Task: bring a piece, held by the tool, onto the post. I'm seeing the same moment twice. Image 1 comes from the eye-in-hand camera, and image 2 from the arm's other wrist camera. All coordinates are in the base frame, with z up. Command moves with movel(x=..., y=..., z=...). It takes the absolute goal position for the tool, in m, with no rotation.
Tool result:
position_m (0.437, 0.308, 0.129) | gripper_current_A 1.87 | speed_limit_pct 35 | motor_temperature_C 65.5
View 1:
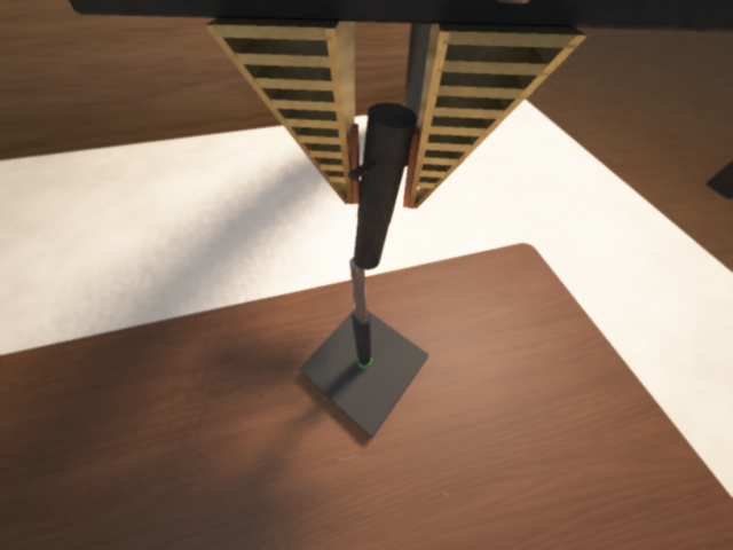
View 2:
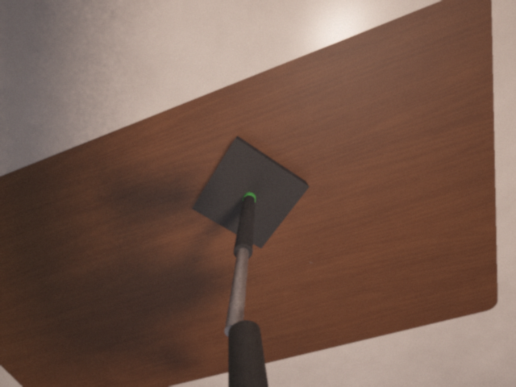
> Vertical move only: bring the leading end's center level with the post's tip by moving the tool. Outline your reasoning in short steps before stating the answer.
Now at (0.437, 0.308, 0.129)
Move by (0.000, 0.000, -0.001)
x: 0.437 + 0.000 = 0.437
y: 0.308 + 0.000 = 0.308
z: 0.129 - 0.001 = 0.128
Final answer: movel(x=0.437, y=0.308, z=0.128)

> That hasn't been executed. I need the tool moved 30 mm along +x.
movel(x=0.467, y=0.308, z=0.129)
